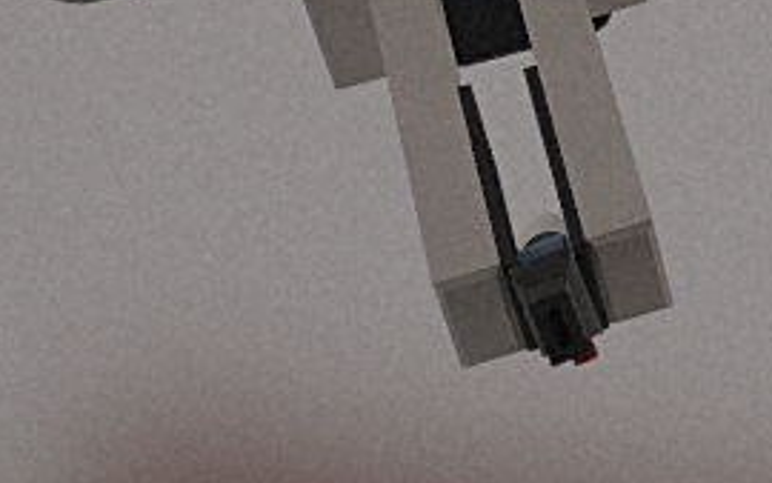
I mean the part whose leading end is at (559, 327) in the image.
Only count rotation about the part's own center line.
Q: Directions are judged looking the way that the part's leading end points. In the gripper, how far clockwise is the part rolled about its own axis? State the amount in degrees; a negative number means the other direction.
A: 6
